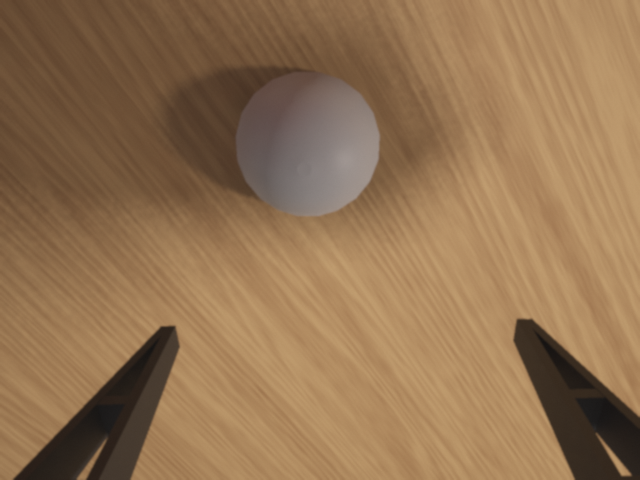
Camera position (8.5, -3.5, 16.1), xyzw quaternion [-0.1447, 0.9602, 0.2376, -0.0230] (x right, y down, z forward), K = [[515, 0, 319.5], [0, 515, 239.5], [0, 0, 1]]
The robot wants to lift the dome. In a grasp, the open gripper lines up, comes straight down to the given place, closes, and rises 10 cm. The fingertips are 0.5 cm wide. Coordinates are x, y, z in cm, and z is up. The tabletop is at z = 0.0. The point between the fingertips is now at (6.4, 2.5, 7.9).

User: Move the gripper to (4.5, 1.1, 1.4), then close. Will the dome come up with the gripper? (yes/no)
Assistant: no

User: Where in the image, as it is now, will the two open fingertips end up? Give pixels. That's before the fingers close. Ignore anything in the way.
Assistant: (305, 185) and (528, 178)

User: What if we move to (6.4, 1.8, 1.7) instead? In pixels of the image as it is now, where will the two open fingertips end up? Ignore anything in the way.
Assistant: (236, 190) and (460, 183)

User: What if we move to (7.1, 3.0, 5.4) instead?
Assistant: (175, 283) and (450, 277)
